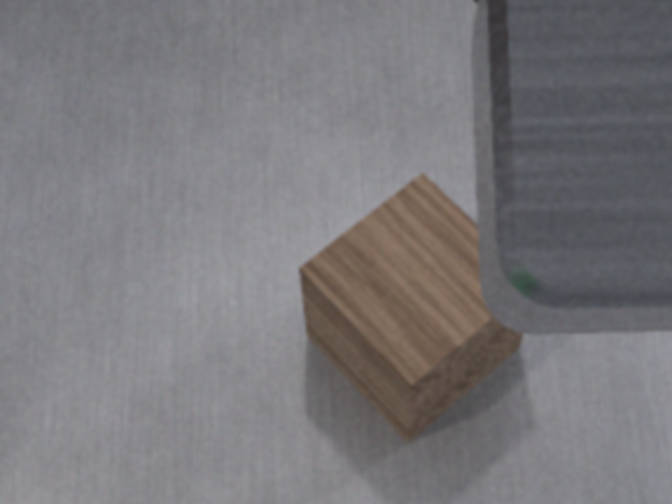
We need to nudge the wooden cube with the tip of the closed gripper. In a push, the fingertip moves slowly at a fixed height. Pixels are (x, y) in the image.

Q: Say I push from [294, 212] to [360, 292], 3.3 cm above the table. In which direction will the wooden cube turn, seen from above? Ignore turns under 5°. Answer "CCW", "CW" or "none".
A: CCW
